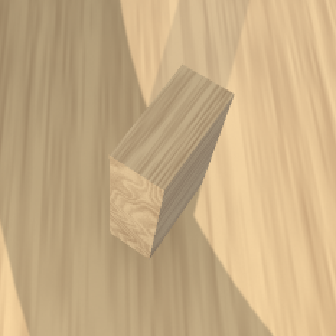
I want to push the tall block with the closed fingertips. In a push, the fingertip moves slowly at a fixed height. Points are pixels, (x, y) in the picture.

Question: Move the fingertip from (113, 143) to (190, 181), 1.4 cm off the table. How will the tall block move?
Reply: It slides, and turns clockwise by about 55° (seen from above).

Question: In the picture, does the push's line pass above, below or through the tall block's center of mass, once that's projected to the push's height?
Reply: Above it

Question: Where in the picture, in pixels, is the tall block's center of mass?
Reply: (164, 172)
